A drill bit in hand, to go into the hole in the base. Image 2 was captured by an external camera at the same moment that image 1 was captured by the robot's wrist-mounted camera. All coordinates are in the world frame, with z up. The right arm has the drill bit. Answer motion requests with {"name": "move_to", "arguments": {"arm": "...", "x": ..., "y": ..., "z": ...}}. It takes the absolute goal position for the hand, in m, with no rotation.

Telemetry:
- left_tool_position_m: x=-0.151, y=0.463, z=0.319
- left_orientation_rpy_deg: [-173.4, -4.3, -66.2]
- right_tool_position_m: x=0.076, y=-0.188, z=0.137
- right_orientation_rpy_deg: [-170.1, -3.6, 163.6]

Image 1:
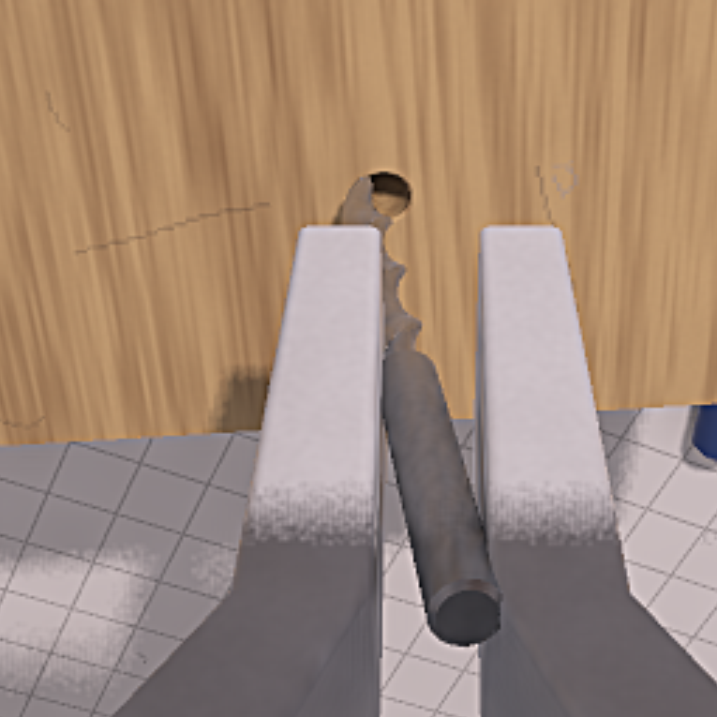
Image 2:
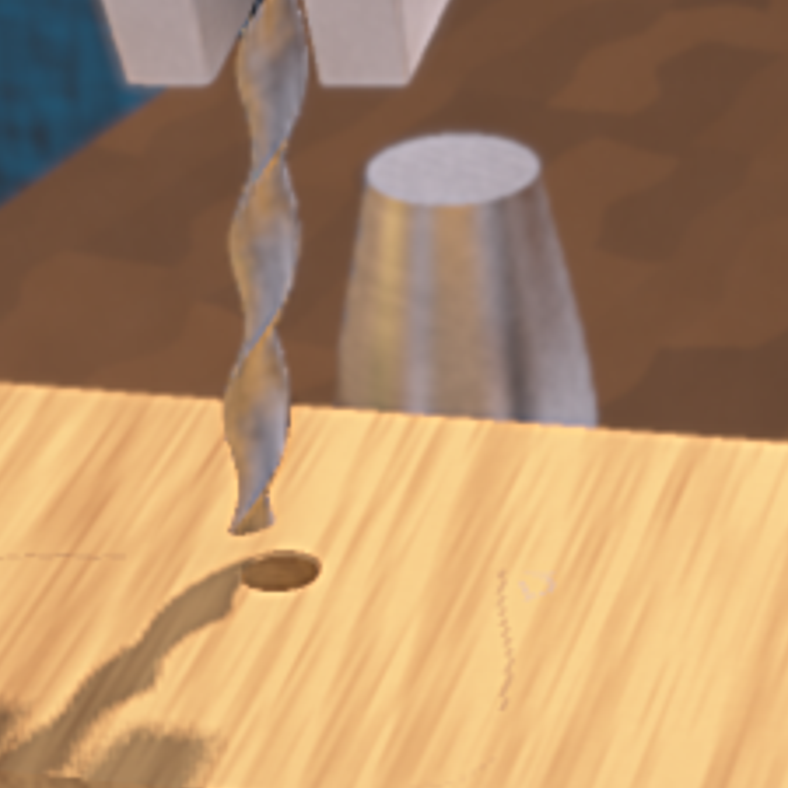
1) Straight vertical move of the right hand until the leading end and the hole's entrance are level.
{"name": "move_to", "arguments": {"arm": "right", "x": 0.076, "y": -0.188, "z": 0.135}}
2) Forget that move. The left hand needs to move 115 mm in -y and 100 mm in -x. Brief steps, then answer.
Now at x=-0.151, y=0.463, z=0.319
Move by x=-0.100, y=-0.115, z=0.000
x: -0.151 - 0.100 = -0.251
y: 0.463 - 0.115 = 0.348
z: 0.319 + 0.000 = 0.319
Answer: {"name": "move_to", "arguments": {"arm": "left", "x": -0.251, "y": 0.348, "z": 0.319}}
